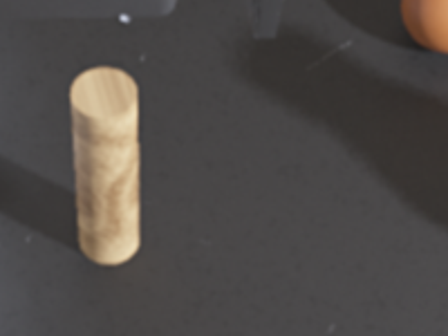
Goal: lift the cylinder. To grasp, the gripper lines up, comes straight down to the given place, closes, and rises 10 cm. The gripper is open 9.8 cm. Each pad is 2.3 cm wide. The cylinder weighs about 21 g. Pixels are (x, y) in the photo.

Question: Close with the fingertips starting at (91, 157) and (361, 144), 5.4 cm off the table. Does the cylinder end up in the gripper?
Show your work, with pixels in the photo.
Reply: Way in: a finger hits the cylinder at (86, 74).
Answer: No
